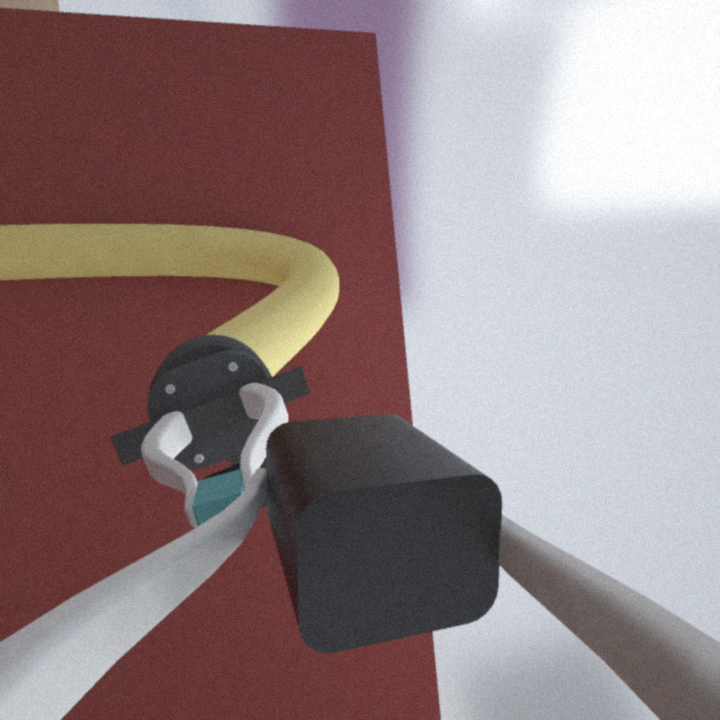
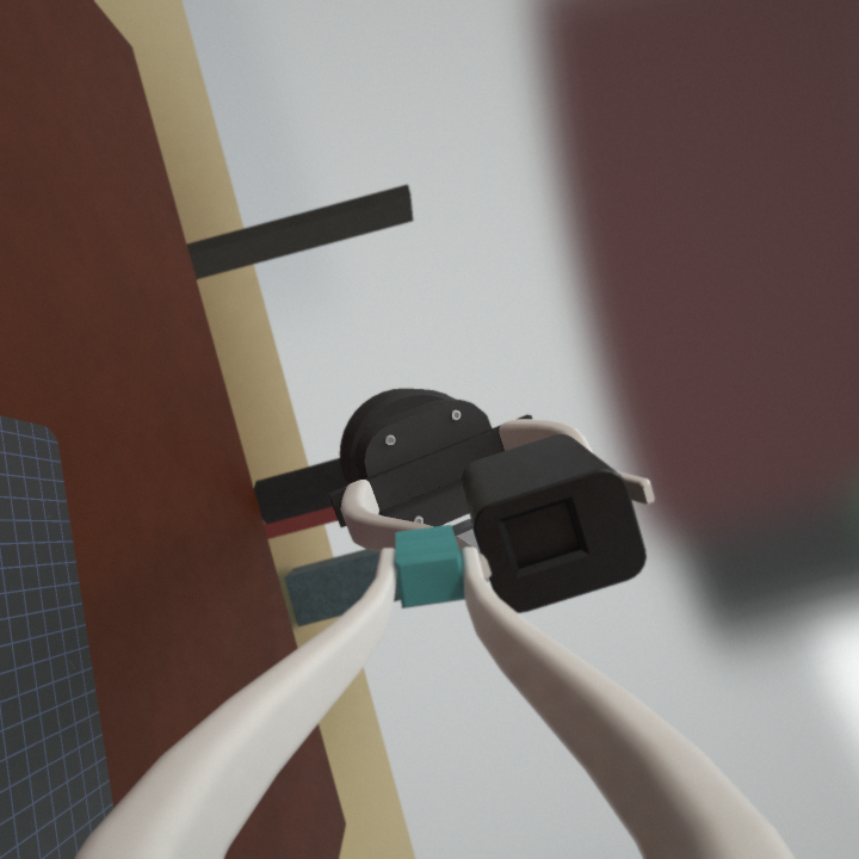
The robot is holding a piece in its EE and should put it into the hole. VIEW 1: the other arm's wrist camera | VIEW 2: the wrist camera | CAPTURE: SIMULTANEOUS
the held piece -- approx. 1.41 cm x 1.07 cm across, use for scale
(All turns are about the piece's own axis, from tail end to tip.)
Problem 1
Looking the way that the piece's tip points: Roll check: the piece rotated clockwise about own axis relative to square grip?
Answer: no
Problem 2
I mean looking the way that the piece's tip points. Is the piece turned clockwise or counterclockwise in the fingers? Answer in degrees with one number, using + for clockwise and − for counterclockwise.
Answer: -7
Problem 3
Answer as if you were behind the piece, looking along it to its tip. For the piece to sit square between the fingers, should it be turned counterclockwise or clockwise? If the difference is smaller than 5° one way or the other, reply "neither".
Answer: clockwise
